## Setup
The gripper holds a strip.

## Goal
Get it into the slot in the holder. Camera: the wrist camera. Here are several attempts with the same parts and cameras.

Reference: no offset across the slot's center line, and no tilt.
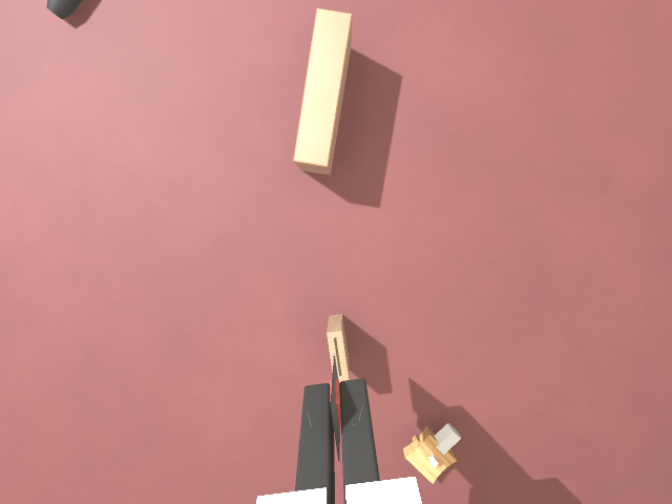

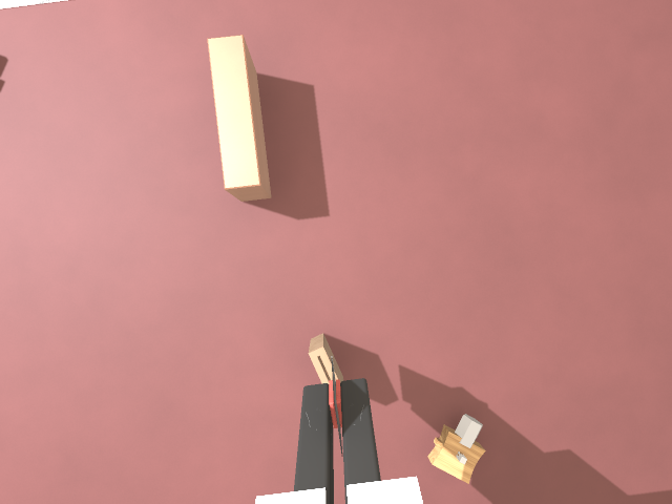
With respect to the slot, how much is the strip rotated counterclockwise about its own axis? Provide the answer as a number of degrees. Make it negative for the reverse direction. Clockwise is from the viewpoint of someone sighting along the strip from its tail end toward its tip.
-16

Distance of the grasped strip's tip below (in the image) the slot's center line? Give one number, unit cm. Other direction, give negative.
-0.18

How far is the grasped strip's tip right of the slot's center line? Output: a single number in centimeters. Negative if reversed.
+0.34

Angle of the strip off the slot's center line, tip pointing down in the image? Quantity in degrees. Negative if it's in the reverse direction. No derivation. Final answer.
-2

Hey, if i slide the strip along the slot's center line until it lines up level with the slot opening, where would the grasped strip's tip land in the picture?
[334, 372]

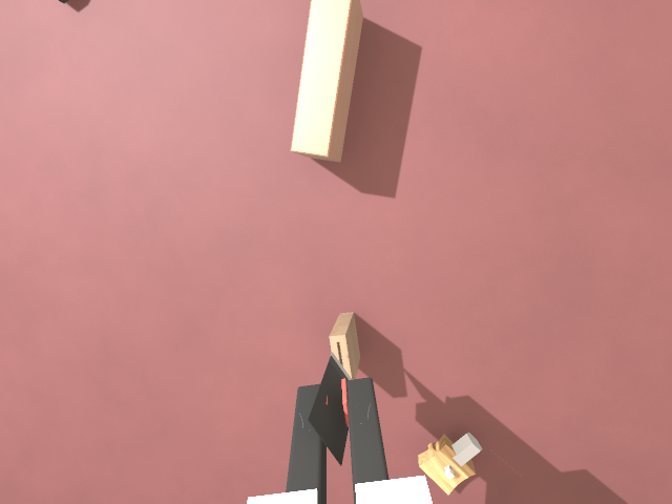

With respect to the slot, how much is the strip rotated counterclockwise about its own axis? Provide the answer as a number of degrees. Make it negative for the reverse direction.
+26

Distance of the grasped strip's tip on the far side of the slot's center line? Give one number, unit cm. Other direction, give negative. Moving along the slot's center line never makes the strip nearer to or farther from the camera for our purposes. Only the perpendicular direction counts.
-0.12

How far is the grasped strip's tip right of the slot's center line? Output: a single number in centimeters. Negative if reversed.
+0.24

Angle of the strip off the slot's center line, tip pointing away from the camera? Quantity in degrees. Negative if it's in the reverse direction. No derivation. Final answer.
-2

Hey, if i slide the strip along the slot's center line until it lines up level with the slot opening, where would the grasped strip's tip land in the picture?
[346, 362]

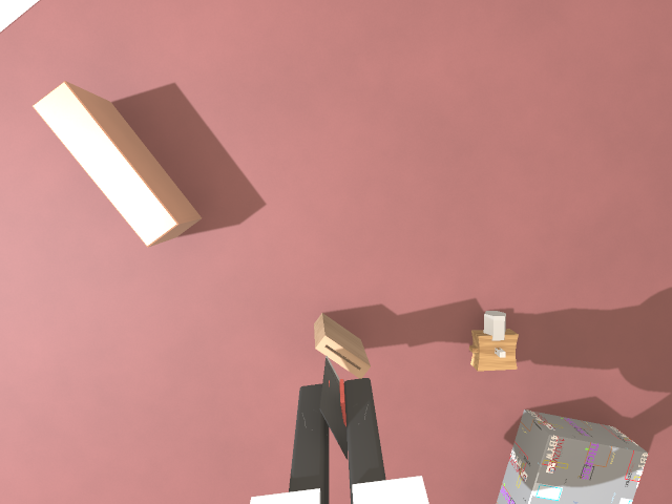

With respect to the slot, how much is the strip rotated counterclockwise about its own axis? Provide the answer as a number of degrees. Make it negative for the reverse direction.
-26

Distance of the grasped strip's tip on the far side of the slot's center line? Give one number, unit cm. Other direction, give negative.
+0.49

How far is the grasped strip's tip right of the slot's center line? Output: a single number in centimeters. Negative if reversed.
-0.49

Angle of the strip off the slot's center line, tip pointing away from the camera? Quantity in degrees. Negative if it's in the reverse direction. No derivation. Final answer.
+4

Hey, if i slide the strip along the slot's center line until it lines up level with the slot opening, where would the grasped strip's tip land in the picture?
[335, 368]
